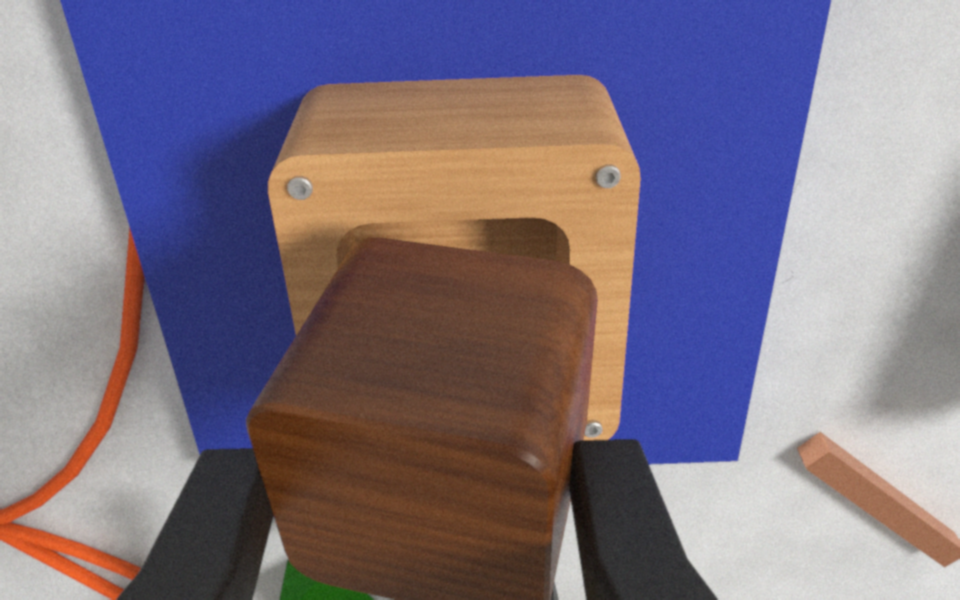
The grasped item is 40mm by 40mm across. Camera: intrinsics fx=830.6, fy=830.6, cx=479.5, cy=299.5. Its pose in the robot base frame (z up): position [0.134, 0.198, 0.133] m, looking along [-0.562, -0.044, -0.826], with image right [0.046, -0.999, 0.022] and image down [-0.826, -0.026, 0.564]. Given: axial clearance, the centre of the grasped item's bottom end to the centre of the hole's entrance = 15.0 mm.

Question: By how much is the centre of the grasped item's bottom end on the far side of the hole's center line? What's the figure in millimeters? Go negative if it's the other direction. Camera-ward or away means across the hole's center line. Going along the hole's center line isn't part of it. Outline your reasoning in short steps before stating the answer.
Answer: Leading end at (472, 343), hole at (456, 317)
Gap along the axis ≈ 15.0 mm
Pushed straight in, it lands at (471, 293)
Its miss has a component of 24.6 px nearer to the camera
Scale that way ≈ 4.52 px/mm
Offset = 24.6 / 4.52 = 5.4 mm
=> -5.4
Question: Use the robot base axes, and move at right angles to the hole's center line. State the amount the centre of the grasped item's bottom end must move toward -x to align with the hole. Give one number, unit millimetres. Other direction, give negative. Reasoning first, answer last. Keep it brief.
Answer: Move to the right ≈ -2.6 mm, along [0.04, -1.00, 0.00]
Move further from the camera ≈ 5.4 mm, along [-1.00, -0.04, 0.00]
x: -2.6 × 0.04 + 5.4 × -1.0 = -5.5 mm
=> +5.5
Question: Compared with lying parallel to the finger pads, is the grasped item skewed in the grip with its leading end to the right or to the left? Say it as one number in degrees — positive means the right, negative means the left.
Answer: +16
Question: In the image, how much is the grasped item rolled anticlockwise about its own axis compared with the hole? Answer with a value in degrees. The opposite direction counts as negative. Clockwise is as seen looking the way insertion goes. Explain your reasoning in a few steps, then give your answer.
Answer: Across its leading end, its midline runs from (362, 326) to (588, 361)
Matched to the hole, that would run from (362, 327) to (588, 360)
So it's rolled about 1° clockwise
=> -1
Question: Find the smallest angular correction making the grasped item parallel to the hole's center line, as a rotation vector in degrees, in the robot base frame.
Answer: [15, 7, 0]
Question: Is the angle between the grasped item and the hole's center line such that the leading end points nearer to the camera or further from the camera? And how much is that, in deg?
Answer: 6 degrees nearer
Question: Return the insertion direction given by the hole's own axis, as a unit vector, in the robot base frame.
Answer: [0.00, 0.00, -1.00]
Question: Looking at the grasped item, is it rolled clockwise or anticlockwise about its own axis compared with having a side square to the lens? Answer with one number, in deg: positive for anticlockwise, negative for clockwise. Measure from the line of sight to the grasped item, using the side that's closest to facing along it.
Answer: +17
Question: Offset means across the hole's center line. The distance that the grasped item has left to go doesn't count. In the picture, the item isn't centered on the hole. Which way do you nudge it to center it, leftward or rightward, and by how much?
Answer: Leftward, 2.6 mm
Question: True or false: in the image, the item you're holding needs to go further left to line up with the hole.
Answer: True
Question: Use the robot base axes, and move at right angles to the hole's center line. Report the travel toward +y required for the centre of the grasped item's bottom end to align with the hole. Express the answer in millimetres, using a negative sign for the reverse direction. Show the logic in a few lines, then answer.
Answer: Move to the right ≈ -2.6 mm, along [0.04, -1.00, 0.00]
Move further from the camera ≈ 5.4 mm, along [-1.00, -0.04, 0.00]
y: -2.6 × -1.0 + 5.4 × -0.04 = 2.4 mm
=> +2.4
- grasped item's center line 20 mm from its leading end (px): (437, 434)
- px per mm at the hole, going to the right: 5.4
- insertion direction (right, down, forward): [-0.02, -0.56, 0.83]
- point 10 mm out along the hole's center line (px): (456, 351)
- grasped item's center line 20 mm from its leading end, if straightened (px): (474, 427)
